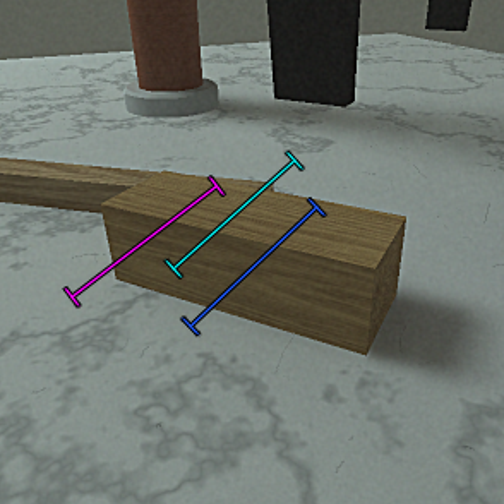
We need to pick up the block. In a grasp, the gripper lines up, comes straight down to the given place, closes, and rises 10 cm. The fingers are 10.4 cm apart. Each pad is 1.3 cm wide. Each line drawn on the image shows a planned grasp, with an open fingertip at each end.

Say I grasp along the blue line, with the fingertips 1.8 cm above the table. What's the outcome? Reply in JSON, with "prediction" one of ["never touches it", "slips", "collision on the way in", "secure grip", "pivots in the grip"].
{"prediction": "secure grip"}
